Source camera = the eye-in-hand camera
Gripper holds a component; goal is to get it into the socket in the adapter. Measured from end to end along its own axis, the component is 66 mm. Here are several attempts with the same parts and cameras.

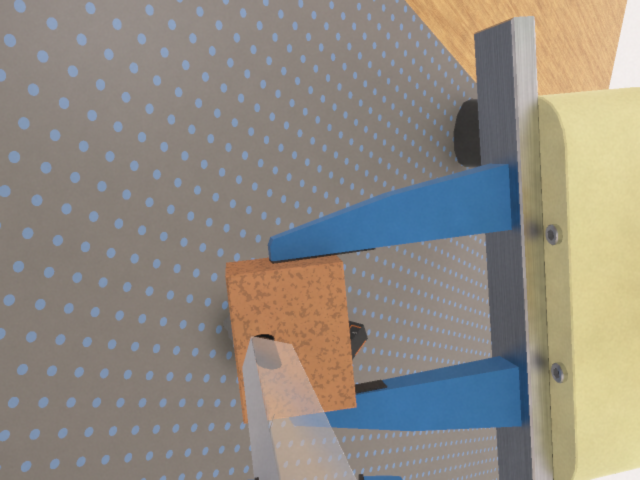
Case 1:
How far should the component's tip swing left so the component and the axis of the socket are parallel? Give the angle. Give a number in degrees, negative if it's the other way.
-3

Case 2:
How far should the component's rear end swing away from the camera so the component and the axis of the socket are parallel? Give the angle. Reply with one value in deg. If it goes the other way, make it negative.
-6

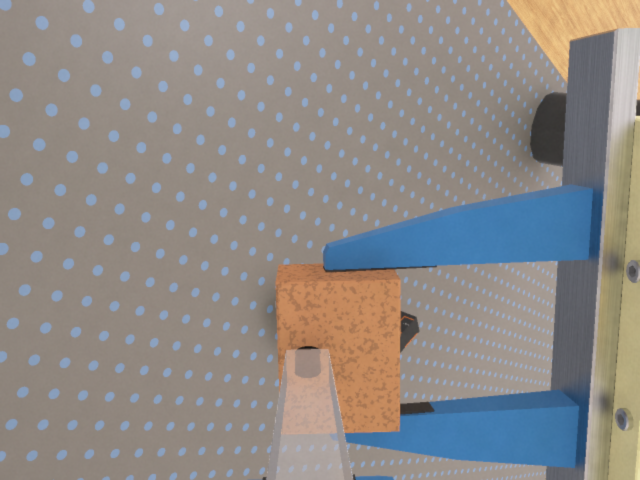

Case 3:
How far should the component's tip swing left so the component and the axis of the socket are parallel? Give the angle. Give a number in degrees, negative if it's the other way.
0

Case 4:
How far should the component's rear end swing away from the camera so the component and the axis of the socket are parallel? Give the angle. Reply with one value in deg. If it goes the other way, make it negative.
0

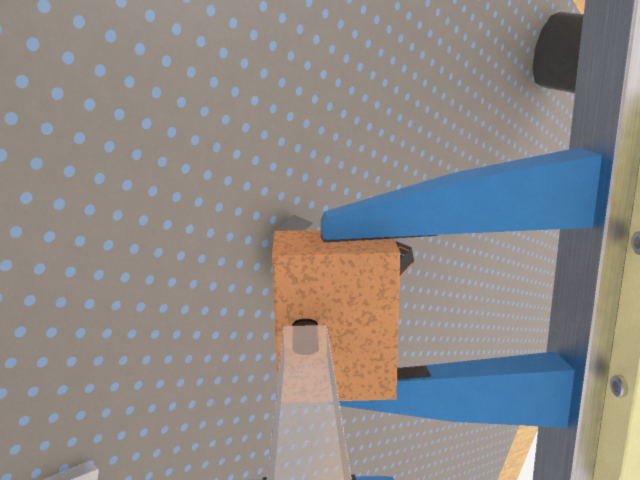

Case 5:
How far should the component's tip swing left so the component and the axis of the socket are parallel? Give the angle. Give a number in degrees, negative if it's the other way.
0

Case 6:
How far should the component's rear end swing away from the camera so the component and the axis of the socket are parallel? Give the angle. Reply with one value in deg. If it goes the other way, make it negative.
0

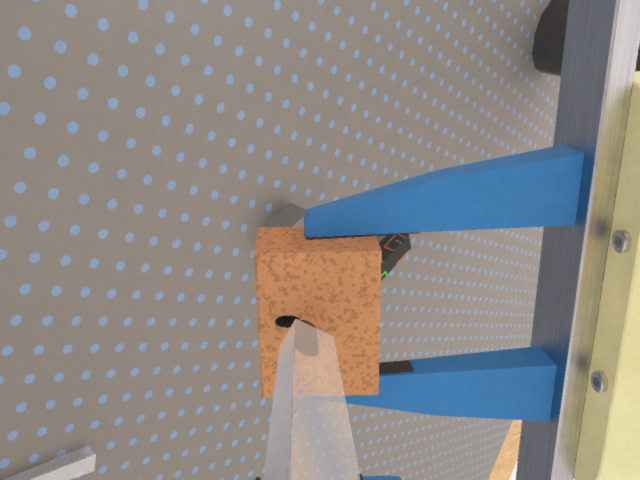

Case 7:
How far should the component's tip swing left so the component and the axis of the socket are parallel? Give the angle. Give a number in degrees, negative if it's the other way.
0

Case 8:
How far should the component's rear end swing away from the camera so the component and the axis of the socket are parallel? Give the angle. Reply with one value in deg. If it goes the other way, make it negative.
2

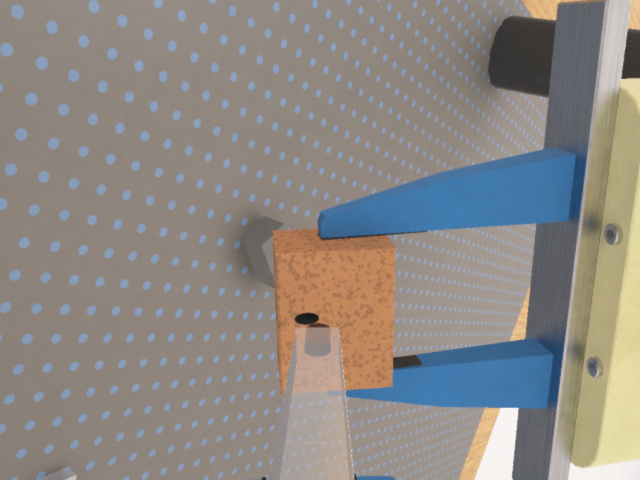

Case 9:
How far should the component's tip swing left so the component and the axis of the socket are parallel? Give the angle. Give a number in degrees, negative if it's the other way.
6

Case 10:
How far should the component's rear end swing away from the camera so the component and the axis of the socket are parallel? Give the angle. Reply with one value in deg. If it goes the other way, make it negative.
2
